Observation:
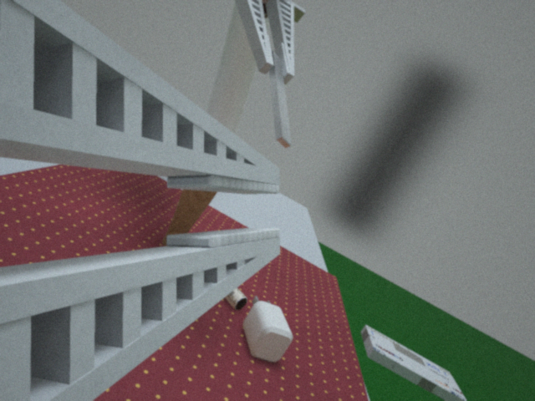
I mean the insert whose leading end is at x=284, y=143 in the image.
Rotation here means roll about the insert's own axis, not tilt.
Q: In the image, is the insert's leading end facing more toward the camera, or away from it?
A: toward
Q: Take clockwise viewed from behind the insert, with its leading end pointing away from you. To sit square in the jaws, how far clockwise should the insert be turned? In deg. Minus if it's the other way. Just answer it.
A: 20
